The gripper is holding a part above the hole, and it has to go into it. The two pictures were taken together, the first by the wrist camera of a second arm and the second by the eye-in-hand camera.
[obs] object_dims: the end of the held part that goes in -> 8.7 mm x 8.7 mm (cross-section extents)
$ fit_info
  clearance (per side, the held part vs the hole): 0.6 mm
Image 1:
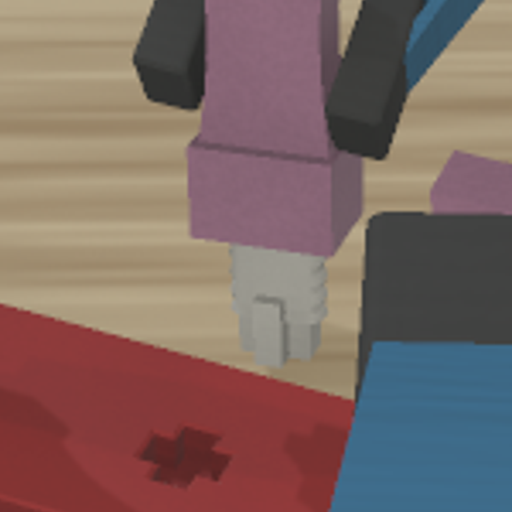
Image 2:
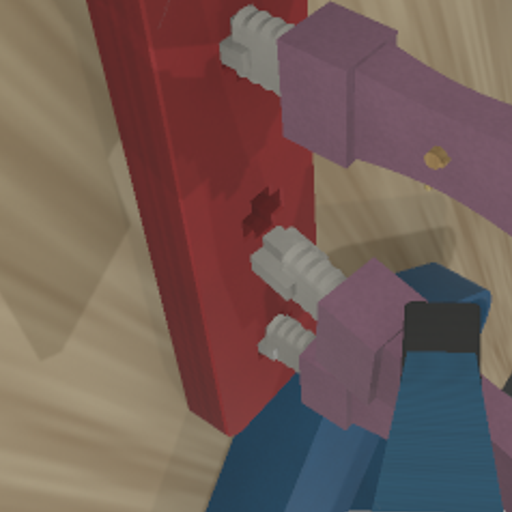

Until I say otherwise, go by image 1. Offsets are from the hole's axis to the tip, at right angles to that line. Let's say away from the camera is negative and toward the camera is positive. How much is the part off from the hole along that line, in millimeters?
-7 mm
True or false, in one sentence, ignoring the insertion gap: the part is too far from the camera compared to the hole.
True, it is too far from the camera.
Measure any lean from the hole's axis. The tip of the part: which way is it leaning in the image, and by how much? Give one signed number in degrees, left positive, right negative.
-2°
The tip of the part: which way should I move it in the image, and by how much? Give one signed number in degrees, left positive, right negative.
2°
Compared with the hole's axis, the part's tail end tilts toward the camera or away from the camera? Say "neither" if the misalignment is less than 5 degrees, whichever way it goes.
away
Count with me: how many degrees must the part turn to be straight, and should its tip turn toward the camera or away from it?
10 degrees, away from the camera.
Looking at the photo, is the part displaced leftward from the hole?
No
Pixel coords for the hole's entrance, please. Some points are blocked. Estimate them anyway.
(185, 454)
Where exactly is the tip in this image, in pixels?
(280, 348)
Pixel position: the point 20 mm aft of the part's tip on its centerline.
(276, 194)
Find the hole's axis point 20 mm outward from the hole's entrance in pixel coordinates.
(185, 321)
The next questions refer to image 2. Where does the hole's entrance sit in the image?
(263, 213)
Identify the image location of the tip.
(271, 246)
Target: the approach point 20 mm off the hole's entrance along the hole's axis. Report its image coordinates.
(356, 265)
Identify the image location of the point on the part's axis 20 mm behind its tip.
(362, 325)
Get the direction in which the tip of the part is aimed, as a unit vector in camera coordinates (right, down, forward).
[-0.74, -0.59, 0.33]
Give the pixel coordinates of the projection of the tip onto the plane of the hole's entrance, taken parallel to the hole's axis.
(219, 217)
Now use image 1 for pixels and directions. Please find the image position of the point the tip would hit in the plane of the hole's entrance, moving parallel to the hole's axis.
(278, 417)
